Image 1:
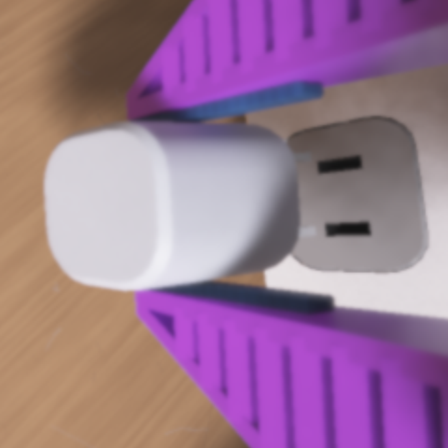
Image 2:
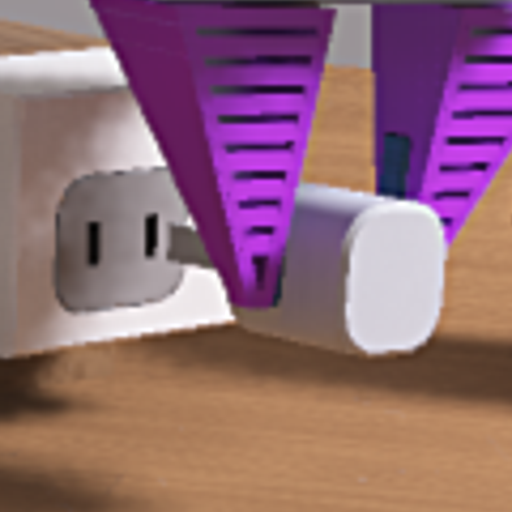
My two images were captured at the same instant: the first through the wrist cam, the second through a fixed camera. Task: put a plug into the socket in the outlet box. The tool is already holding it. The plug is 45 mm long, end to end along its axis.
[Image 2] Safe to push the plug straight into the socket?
Not yet. Turn the plug 3° counterclockwise, as seen from its rear end. Move the plug 3.1 mm toward the bottom of the picture and 1.6 mm to the far side. Then push it straight in.
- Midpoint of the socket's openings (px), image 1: (342, 196)
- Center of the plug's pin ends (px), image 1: (294, 194)
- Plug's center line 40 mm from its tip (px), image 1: (120, 205)
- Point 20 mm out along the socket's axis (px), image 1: (272, 200)
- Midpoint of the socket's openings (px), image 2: (122, 240)
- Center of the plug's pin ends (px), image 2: (198, 239)
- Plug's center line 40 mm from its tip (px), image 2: (373, 276)
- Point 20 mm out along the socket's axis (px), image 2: (202, 260)
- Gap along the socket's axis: 19.5 mm
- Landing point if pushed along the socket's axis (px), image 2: (120, 220)
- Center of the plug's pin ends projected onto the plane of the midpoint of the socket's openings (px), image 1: (363, 191)

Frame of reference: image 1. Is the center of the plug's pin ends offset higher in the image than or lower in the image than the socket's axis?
Higher

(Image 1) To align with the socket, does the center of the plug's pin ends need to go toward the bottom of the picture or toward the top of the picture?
Down

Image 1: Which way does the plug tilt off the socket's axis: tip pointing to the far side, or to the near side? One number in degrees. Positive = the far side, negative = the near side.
1
